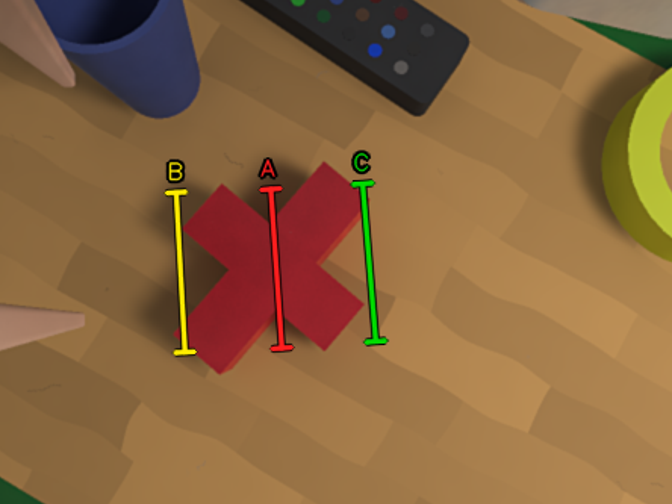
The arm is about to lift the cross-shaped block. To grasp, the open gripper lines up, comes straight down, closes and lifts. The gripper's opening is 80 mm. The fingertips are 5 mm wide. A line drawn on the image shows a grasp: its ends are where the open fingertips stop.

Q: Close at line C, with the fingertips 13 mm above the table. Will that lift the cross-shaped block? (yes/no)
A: no
